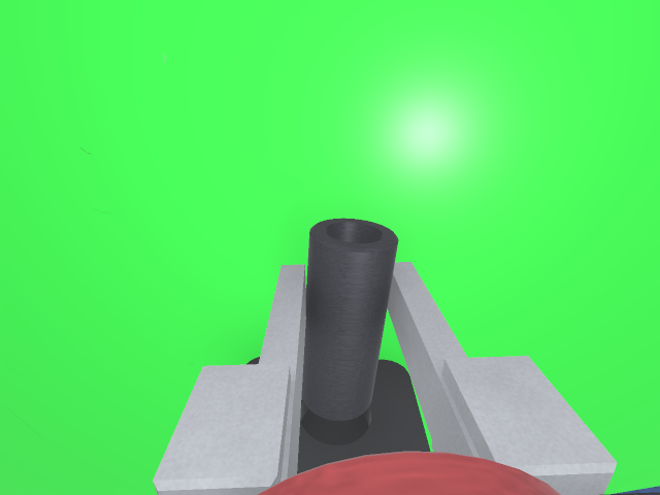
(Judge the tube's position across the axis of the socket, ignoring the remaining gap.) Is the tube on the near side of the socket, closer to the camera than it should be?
No

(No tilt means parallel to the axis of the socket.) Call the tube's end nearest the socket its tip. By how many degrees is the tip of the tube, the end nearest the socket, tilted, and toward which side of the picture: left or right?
2.6° to the left

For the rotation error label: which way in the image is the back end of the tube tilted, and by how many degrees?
Right, 2.6°

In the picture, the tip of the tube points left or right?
left
